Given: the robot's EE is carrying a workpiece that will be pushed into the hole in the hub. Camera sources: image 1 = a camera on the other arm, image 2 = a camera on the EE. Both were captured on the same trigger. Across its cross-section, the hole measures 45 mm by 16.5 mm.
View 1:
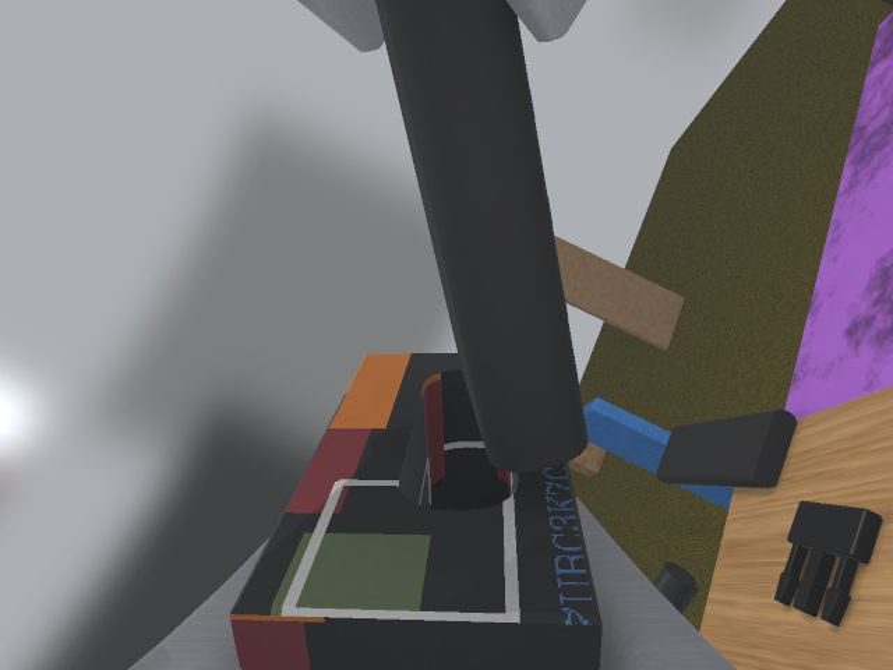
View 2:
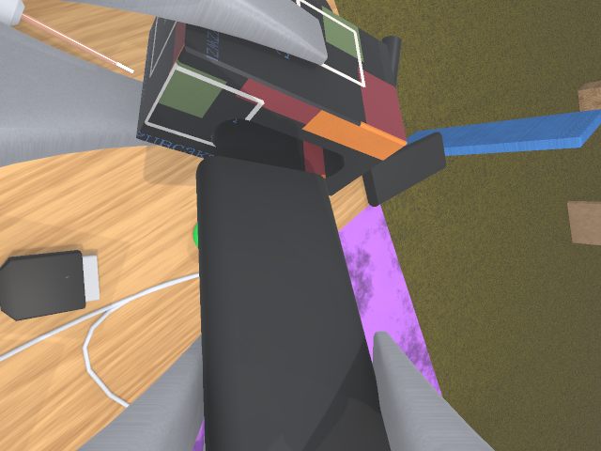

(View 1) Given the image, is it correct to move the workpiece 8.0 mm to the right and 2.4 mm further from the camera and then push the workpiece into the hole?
Not yet. That move goes the wrong way. Swing the workpiece's rear end 10.7° to the right, pivoting on its tip. Turn it 9.3° clockwise, as seen from its rear end. Shift the workpiece 8.0 mm to the left and 2.4 mm further from the camera. Then guide it straight in.
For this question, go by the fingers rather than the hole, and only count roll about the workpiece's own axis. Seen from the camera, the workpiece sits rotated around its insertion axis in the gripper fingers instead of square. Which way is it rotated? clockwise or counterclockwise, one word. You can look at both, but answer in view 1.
clockwise
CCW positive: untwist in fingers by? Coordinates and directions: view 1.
+25.9°
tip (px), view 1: x=514, y=397
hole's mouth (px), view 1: x=463, y=424
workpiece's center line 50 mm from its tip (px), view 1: x=442, y=48
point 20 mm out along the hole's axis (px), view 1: x=460, y=306
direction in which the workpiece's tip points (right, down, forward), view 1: [0.22, 0.92, 0.32]
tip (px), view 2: x=263, y=178
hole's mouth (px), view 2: x=282, y=152
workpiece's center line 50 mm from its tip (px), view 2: x=286, y=331
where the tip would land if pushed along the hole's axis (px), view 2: x=263, y=163
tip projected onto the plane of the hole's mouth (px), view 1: x=514, y=432
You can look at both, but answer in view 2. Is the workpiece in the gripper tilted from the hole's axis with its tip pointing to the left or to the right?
left
